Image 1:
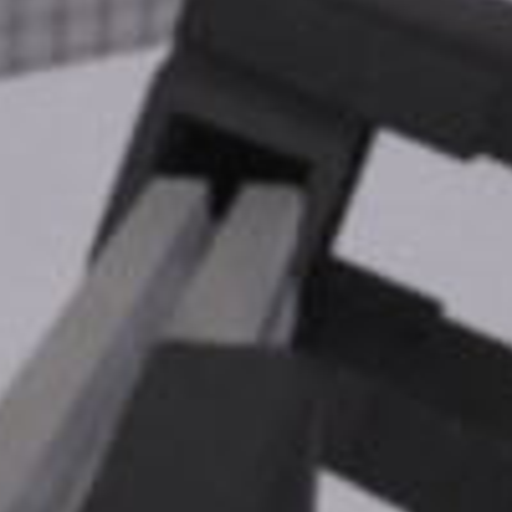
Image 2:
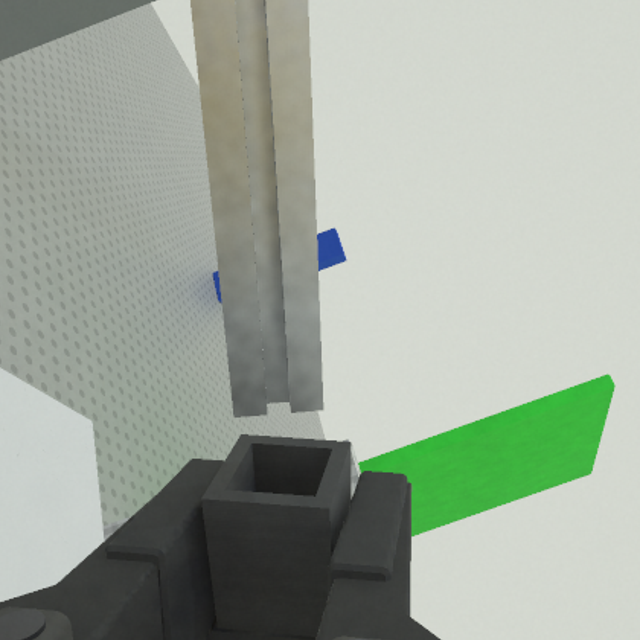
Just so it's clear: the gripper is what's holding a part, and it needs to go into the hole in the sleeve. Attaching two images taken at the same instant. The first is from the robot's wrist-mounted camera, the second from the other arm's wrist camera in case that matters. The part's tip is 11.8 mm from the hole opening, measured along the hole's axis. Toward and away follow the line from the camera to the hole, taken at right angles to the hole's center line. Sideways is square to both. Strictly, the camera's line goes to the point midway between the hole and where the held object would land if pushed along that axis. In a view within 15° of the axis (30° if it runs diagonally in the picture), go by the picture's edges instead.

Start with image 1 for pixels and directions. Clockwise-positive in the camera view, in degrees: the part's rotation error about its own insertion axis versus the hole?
-17°
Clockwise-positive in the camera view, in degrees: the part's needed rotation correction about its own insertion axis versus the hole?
17°
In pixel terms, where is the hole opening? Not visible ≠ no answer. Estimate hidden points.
(217, 204)
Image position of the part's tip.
(224, 253)
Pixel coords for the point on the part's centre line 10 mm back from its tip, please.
(200, 298)
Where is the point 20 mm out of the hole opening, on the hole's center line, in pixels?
(170, 285)
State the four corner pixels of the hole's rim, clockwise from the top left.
(171, 108), (315, 163), (263, 299), (121, 246)
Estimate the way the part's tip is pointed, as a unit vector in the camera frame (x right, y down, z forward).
[0.06, -0.21, 0.98]
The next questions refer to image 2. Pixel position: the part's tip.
(277, 394)
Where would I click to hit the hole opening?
(281, 468)
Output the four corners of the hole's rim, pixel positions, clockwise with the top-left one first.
(251, 443), (332, 448), (315, 496), (224, 489)
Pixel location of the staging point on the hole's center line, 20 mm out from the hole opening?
(272, 323)
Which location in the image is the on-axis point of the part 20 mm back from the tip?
(265, 226)
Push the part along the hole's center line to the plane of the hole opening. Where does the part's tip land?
(282, 477)
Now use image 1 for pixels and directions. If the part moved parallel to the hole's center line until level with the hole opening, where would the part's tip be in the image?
(248, 207)
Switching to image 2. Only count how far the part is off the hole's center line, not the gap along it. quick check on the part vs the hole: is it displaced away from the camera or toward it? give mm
toward the camera, 2 mm
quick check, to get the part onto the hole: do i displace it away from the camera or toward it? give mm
away from the camera, 2 mm
